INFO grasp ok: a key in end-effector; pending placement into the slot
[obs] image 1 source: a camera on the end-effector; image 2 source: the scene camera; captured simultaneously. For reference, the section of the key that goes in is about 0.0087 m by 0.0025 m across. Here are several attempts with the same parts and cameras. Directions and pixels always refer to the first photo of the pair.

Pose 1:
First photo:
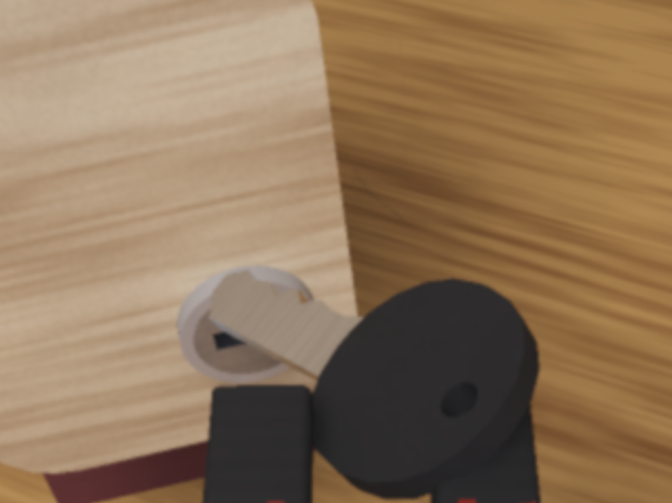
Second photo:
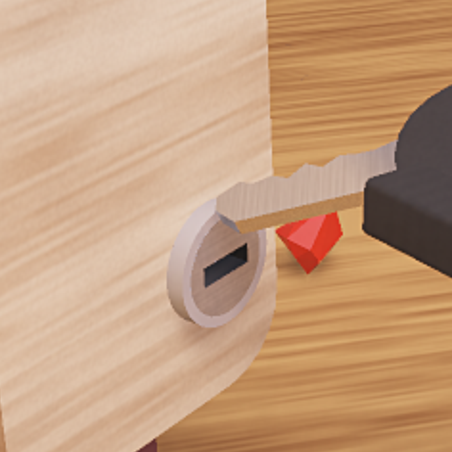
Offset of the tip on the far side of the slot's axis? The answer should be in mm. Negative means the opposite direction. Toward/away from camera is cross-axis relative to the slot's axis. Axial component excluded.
-9.6
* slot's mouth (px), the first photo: (250, 334)

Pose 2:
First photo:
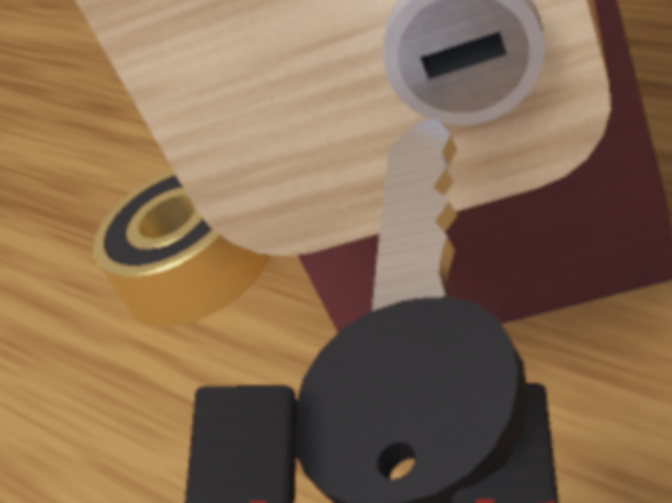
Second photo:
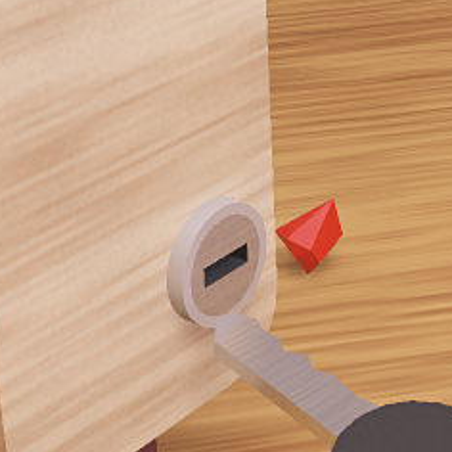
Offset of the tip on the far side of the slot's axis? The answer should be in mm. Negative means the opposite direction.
6.5
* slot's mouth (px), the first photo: (463, 55)

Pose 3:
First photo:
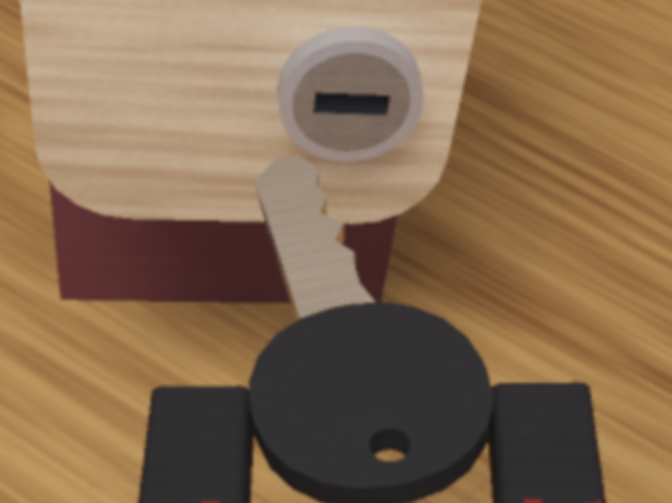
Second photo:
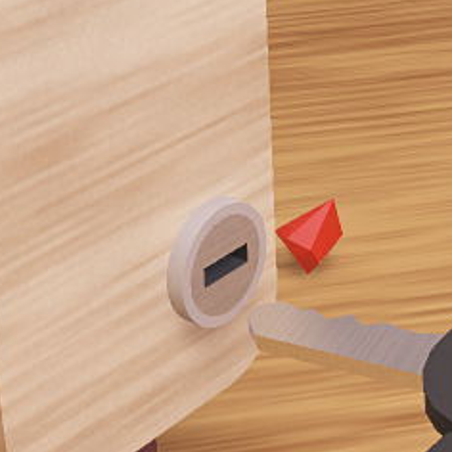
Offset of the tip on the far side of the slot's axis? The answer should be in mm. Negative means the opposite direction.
-1.6
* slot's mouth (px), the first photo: (351, 103)
